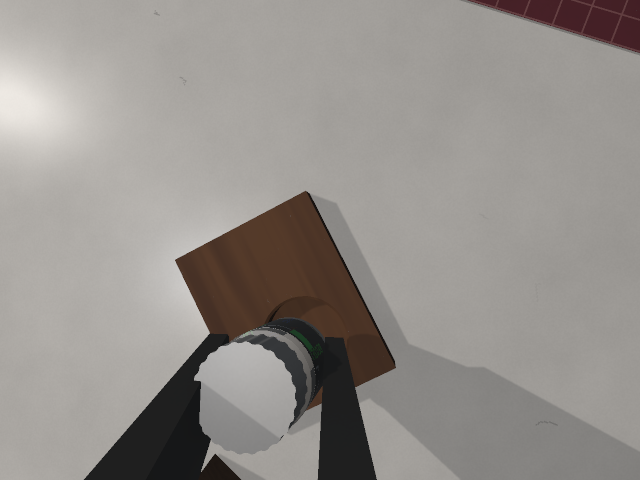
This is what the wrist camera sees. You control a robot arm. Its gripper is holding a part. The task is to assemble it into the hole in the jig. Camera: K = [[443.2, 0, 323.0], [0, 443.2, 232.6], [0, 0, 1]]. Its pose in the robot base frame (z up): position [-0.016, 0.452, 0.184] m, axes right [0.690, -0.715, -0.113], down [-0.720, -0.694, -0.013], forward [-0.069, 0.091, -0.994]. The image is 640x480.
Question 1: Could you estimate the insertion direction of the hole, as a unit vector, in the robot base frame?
[0.00, 0.00, -1.00]

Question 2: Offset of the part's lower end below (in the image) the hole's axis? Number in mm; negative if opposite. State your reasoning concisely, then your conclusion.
Leading end at (291, 357), hole at (304, 340)
Gap along the axis ≈ 23.0 mm
Pushed straight in, it lands at (302, 341)
Its miss has a component of 1.3 px toward the bottom of the picture
Scale that way ≈ 2.56 px/mm
Offset = 1.3 / 2.56 = 0.5 mm
Answer: 0.5

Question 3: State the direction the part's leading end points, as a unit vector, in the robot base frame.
[0.00, -0.09, -1.00]

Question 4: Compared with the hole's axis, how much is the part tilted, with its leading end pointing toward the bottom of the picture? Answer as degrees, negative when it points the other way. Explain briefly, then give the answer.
Leading end at (291, 357)
30 mm back along its center line: (264, 380)
If it were straight, that would be at (271, 386)
The difference has a component of 6.4 px toward the top of the picture
At about 3.67 px/mm, that's 6.4 / 3.67 = 1.7 mm
Its back end leans asin(1.7 / 30) = 3° that way, so its leading end points toward the bottom of the picture
Answer: 3

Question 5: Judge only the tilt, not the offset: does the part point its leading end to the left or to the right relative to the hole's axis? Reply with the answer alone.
Right

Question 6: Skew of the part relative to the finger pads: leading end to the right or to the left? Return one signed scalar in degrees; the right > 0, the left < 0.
9
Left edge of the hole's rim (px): (263, 339)
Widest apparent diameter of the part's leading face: 71 px
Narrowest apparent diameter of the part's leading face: 66 px
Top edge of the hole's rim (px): (304, 298)
